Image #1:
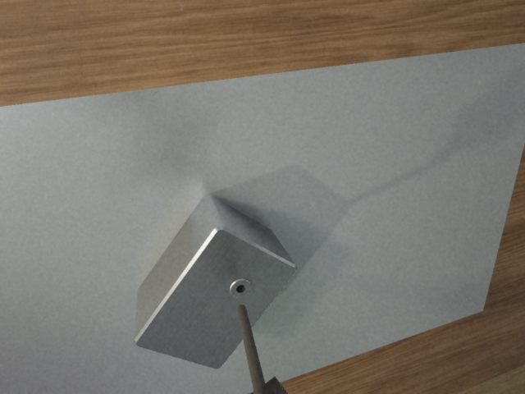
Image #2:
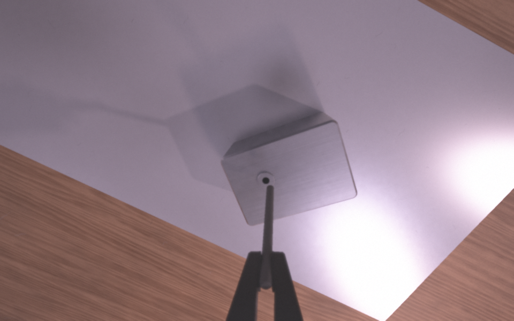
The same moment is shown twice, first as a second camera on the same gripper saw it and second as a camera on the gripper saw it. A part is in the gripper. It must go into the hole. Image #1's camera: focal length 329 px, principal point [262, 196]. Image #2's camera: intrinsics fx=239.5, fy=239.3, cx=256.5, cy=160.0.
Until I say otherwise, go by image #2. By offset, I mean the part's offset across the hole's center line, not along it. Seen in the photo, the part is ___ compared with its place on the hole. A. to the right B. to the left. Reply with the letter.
A
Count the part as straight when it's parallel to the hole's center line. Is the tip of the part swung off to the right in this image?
No.
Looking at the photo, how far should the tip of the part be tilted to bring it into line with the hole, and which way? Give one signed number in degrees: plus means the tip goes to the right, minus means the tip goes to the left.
2°
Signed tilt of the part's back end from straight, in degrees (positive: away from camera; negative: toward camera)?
+10°
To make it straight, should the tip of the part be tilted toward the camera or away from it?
The tip should be tilted 10° away from the camera.
